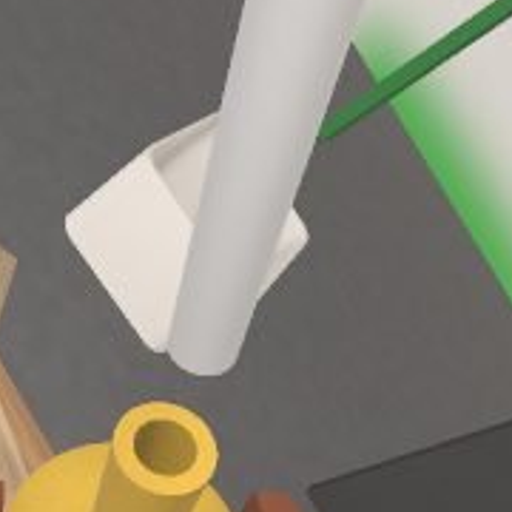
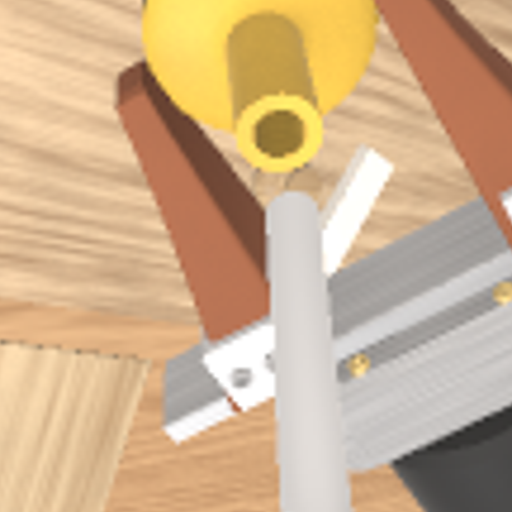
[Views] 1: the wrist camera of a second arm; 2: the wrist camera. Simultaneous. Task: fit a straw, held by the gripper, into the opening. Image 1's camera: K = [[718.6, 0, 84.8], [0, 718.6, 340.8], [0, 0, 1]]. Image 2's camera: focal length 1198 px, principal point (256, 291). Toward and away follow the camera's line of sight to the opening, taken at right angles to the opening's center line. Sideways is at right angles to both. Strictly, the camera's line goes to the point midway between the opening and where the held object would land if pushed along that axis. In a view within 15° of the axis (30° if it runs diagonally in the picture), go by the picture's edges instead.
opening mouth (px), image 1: (165, 446)
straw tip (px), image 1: (202, 347)
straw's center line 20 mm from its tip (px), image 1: (241, 214)
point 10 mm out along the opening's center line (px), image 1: (180, 408)
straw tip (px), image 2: (292, 213)
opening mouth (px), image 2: (279, 134)
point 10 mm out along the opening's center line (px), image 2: (285, 165)
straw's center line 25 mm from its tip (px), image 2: (301, 320)
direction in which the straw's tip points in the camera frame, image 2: [-0.02, -0.63, 0.78]
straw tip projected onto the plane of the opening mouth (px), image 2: (278, 135)
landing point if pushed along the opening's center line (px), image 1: (162, 447)
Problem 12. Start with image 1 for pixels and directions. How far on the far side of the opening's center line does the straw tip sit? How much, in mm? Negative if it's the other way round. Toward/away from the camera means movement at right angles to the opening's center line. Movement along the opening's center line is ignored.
-0.3
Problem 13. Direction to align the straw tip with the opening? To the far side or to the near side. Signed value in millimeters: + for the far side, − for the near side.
+0.3
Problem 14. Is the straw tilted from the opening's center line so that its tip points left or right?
right
